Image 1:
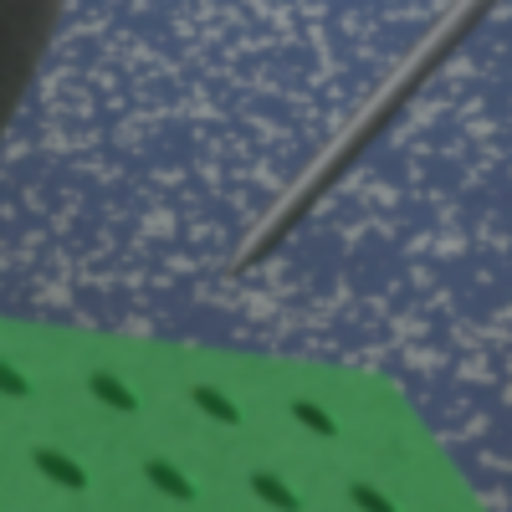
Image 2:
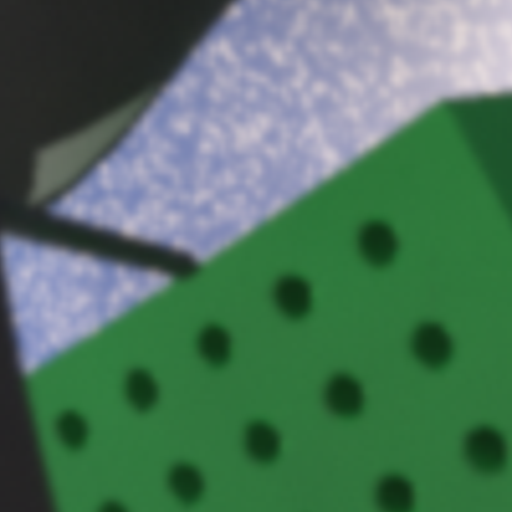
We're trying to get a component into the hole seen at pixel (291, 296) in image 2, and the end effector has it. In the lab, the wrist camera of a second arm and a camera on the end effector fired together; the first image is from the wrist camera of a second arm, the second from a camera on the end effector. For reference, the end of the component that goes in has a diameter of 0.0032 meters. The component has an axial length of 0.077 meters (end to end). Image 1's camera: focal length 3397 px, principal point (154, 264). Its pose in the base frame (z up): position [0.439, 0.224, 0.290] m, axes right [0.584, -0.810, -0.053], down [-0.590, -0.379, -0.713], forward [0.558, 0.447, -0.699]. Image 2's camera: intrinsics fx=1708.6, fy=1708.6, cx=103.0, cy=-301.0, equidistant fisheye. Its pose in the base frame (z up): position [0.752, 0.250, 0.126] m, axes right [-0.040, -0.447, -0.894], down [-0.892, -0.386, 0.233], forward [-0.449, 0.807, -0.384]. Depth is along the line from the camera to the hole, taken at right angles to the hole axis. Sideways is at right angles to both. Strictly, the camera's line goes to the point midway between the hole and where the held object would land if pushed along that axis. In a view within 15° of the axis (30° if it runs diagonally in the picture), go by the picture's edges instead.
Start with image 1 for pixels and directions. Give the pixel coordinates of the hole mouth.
(218, 403)
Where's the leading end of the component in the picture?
(223, 281)
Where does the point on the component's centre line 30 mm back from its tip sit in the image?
(436, 44)
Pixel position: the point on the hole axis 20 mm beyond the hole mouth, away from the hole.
(320, 239)
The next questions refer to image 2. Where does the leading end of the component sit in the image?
(200, 269)
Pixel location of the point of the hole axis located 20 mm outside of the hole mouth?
(180, 324)
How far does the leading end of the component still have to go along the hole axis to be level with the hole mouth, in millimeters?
9.9 mm
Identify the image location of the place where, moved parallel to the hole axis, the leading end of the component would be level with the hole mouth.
(254, 258)
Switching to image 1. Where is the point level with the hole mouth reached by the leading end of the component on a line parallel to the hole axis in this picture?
(174, 361)
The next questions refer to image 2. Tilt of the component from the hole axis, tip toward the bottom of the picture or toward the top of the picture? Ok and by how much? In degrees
Down, 9 deg
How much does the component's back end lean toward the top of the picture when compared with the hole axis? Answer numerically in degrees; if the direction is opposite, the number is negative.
9
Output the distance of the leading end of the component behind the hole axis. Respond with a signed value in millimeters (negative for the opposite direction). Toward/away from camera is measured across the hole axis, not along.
3.7
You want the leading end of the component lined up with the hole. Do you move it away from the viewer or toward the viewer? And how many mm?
Toward, 3.7 mm
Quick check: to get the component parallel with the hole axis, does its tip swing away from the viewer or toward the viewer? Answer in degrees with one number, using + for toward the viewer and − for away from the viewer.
17
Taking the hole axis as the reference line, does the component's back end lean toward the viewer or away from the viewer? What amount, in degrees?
Toward, 17 deg
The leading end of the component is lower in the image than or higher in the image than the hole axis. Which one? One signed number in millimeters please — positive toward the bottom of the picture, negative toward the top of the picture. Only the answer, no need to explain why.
-5.1
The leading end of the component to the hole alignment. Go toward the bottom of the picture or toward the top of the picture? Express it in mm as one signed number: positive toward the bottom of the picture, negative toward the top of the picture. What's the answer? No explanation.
5.1
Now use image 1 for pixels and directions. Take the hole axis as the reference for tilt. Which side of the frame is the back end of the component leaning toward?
Right
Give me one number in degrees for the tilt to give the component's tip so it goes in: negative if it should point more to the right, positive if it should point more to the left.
-10°
